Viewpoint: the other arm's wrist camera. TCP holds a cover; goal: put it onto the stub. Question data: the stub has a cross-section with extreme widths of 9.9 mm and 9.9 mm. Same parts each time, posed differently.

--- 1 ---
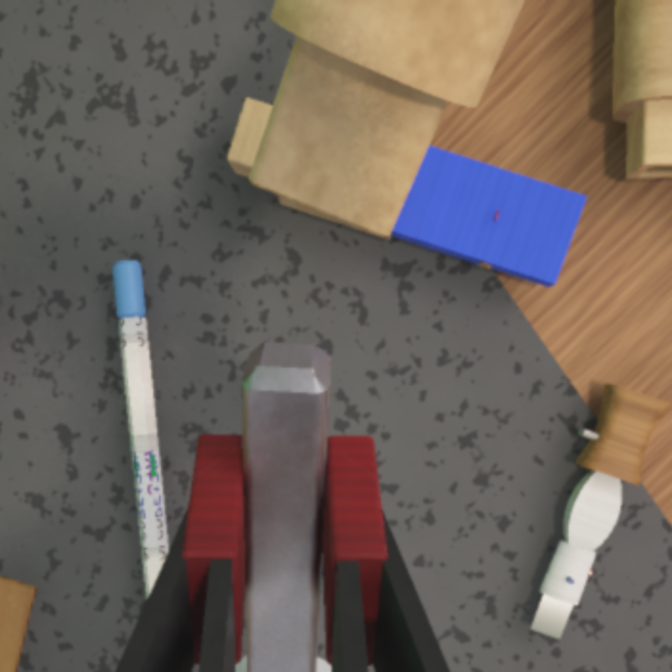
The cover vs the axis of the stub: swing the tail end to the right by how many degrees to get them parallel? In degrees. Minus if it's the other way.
-20
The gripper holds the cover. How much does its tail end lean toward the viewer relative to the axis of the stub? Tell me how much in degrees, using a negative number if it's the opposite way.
-4
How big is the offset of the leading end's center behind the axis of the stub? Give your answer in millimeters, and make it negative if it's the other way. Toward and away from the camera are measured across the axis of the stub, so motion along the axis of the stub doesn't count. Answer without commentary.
2.4
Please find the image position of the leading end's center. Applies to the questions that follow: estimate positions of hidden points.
(321, 193)
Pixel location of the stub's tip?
(287, 355)
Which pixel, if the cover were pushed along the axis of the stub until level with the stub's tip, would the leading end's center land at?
(316, 346)

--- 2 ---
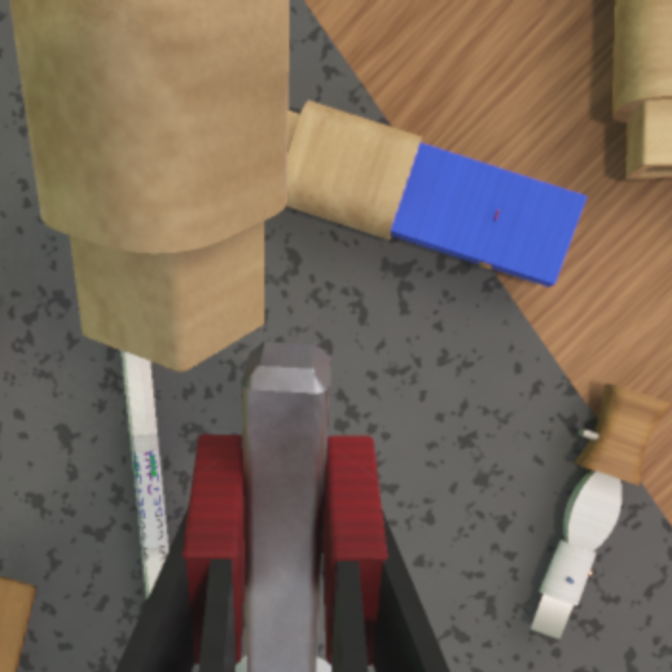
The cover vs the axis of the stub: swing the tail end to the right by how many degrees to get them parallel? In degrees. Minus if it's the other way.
0
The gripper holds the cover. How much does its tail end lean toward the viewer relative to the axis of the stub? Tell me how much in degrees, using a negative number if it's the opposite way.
0
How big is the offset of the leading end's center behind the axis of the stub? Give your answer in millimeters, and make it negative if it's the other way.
1.2
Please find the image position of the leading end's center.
(174, 329)
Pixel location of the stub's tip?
(287, 355)
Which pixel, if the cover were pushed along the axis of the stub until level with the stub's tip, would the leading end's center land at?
(176, 352)

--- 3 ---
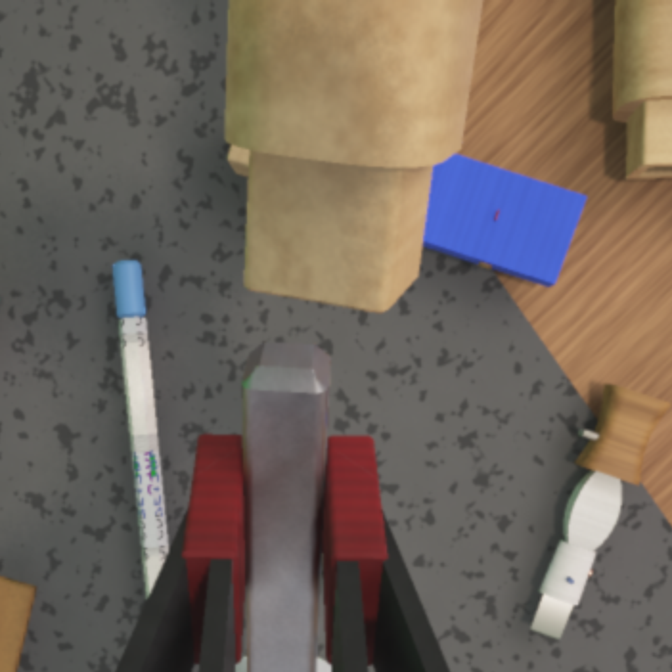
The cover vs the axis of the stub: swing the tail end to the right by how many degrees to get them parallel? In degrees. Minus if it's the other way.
-3
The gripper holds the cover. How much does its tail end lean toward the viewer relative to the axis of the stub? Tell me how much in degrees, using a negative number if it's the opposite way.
-7
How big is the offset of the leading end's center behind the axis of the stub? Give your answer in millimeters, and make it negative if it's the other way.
-3.0
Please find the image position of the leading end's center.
(334, 282)
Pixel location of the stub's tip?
(287, 355)
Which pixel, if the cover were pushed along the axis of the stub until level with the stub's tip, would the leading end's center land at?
(330, 368)

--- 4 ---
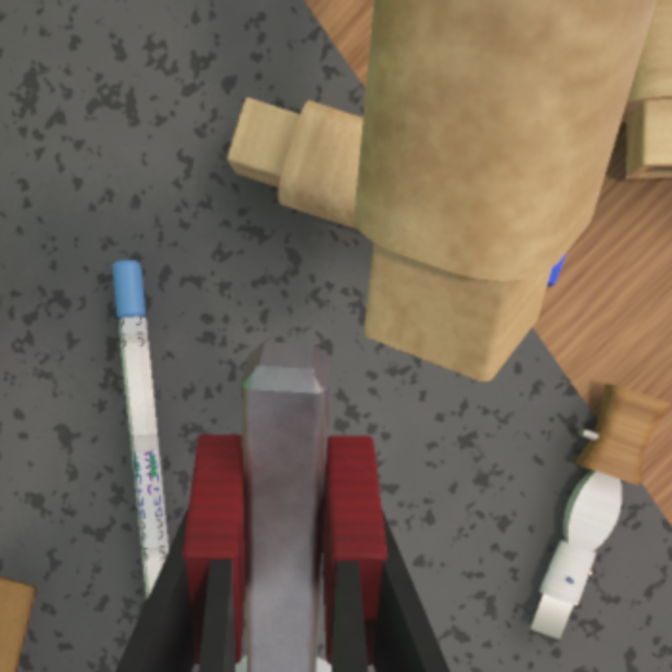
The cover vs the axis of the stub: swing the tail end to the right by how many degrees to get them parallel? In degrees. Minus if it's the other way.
-2
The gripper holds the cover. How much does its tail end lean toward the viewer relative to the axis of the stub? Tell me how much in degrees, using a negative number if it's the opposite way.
9
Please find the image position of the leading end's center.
(452, 326)
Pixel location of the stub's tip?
(287, 355)
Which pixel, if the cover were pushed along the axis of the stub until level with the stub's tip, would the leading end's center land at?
(447, 360)

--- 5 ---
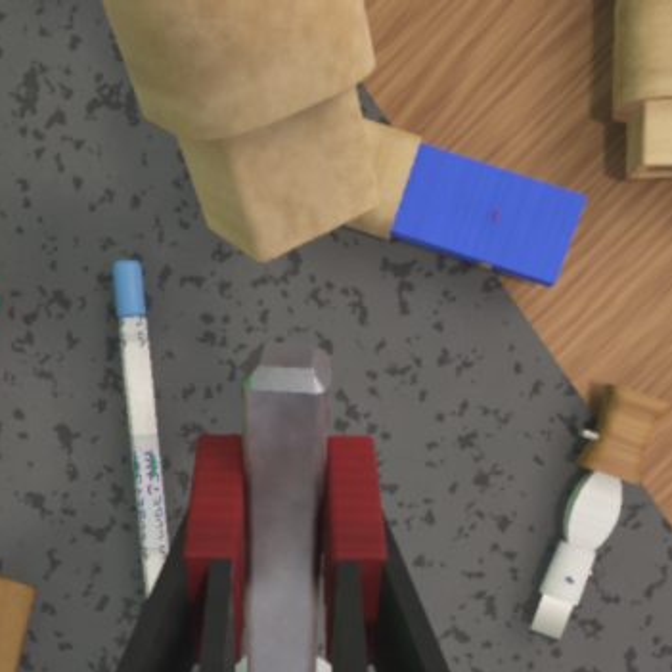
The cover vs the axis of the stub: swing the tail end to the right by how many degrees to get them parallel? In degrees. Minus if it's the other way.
16
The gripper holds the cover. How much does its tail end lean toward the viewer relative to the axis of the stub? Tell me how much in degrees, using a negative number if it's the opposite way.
4
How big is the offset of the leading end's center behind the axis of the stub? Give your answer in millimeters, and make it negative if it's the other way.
5.2
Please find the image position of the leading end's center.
(291, 216)
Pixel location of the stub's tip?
(287, 355)
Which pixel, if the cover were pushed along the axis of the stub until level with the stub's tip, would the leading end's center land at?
(290, 334)
